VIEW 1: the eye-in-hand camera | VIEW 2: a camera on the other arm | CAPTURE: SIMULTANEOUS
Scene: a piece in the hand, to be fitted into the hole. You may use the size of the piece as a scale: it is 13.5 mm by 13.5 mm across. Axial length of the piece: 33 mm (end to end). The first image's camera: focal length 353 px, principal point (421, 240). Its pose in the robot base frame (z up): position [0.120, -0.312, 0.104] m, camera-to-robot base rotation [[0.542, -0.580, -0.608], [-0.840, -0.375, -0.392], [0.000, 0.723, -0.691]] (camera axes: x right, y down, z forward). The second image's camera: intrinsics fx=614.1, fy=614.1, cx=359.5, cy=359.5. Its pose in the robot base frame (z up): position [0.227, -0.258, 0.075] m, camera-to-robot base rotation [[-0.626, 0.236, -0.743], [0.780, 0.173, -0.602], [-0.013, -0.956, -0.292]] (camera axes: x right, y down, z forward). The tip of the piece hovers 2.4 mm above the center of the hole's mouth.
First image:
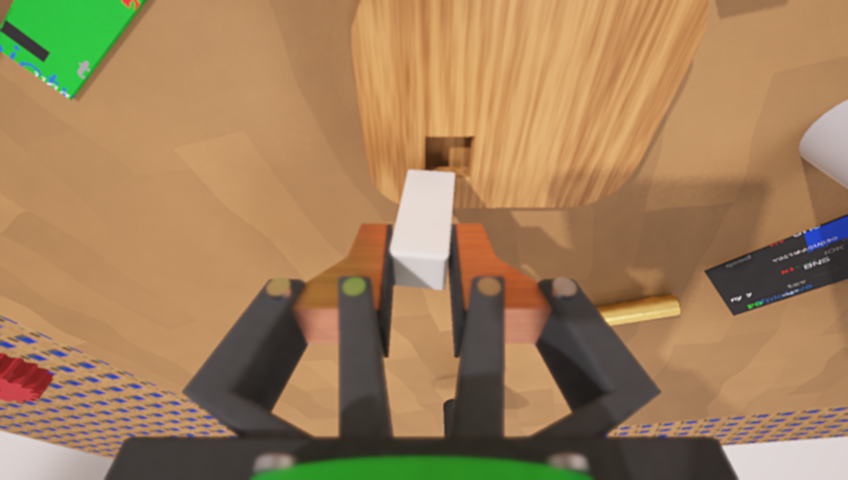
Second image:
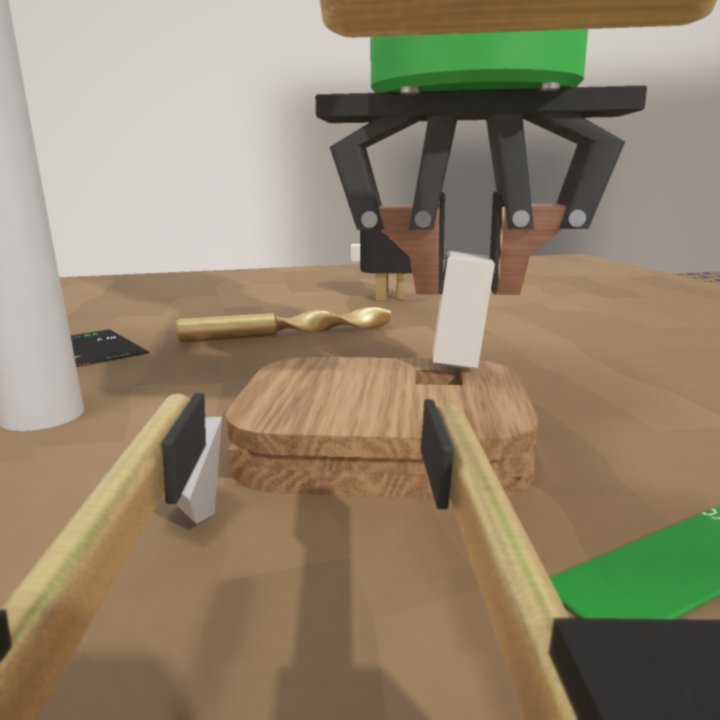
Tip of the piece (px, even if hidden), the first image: (431, 188)
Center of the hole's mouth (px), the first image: (448, 157)
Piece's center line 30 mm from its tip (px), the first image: (420, 263)
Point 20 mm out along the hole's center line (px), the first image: (453, 202)
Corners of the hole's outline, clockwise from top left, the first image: (425, 136), (475, 136), (470, 177), (425, 177)
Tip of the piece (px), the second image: (454, 361)
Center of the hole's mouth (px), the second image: (438, 377)
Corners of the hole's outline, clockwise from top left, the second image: (415, 369), (460, 370), (463, 385), (415, 384)
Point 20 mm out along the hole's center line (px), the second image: (440, 312)
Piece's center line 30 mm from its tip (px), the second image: (468, 265)
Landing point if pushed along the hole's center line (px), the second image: (453, 368)
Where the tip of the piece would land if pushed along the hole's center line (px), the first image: (431, 183)

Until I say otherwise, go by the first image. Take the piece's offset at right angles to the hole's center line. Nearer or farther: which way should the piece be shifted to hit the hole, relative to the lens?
Nearer

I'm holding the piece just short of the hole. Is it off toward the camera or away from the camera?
It's off away from the camera.

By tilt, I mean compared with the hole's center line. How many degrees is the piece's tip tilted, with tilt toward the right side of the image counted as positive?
6°

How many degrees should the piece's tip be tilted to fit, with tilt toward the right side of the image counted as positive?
-6°

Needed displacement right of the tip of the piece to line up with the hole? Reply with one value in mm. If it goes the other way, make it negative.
5.8

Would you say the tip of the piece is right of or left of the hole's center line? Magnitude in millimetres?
Left, 5.8 mm

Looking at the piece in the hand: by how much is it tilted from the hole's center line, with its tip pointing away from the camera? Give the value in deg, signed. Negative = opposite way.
0

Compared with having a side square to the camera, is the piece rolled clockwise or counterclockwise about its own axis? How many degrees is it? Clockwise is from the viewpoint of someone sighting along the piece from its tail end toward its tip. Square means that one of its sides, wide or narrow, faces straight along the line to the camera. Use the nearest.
Counterclockwise, 6°

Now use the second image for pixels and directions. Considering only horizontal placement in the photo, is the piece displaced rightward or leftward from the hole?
It's displaced rightward.

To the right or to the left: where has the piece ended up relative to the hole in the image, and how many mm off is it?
To the right, 4.6 mm
